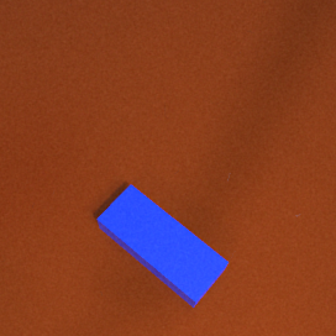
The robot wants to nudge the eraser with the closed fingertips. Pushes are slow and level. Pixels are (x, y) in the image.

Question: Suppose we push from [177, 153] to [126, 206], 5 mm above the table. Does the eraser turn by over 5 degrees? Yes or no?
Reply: Yes
